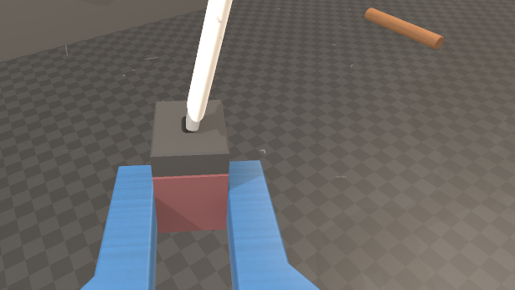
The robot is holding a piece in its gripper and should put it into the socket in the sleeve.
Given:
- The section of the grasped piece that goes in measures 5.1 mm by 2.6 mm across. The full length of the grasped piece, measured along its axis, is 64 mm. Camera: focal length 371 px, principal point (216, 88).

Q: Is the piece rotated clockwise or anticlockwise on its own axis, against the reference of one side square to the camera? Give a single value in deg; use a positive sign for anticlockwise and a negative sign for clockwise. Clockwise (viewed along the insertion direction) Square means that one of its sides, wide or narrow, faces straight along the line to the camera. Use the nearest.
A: 7
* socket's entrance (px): (189, 124)
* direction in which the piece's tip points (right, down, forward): [-0.21, 0.82, 0.53]

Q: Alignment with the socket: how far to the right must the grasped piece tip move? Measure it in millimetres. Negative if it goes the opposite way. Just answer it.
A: -0.5
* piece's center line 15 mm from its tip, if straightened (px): (190, 58)

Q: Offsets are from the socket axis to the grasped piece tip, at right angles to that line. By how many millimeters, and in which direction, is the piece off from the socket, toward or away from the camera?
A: 1.0 mm toward the camera

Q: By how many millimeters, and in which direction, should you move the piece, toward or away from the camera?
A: 1.0 mm away from the camera
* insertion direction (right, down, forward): [-0.02, 0.83, 0.55]
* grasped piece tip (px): (192, 123)

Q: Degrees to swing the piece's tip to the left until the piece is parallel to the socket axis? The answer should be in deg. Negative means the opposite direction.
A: -11

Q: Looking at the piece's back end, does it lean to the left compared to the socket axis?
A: no
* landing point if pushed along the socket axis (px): (192, 127)
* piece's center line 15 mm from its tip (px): (206, 60)
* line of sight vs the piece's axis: 52°
